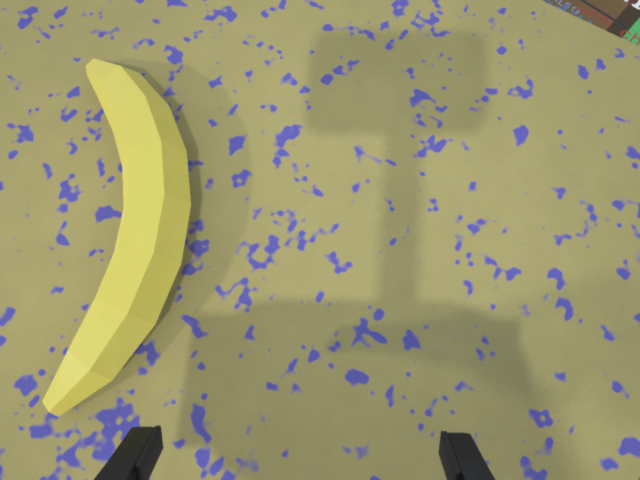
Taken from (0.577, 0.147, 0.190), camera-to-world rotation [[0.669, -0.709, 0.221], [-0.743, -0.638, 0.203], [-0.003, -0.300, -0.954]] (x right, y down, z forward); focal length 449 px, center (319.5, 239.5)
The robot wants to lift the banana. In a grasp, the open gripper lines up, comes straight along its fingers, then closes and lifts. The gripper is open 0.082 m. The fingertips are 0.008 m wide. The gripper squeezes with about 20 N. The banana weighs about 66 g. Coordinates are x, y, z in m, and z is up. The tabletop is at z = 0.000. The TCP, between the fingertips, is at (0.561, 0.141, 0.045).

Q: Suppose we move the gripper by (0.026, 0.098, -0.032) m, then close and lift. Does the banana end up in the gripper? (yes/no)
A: yes

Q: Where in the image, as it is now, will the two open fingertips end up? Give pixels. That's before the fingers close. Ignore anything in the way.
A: (77, 208) and (271, 210)
